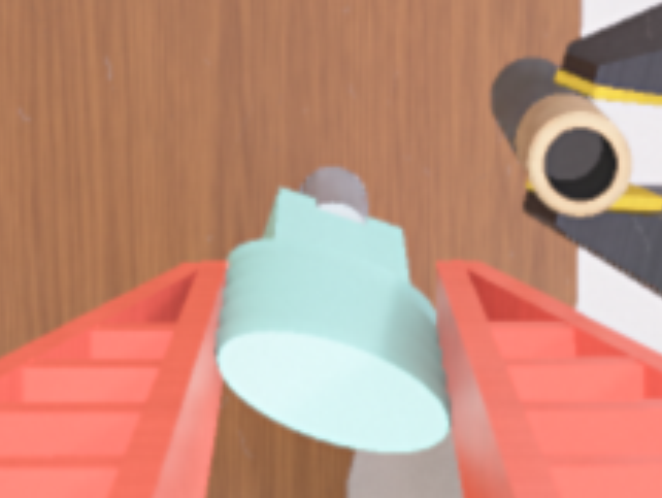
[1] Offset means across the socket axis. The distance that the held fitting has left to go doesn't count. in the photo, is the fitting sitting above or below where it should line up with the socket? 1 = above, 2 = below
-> 2

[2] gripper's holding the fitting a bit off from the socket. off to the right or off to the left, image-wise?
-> to the left

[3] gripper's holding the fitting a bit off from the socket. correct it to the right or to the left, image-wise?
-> to the right

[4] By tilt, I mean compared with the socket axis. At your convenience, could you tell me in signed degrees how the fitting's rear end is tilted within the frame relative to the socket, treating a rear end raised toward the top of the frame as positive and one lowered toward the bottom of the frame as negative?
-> -2.4°

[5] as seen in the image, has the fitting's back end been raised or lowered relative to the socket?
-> it's been lowered.

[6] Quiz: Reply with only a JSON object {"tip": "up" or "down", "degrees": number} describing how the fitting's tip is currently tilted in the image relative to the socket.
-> {"tip": "up", "degrees": 2.4}
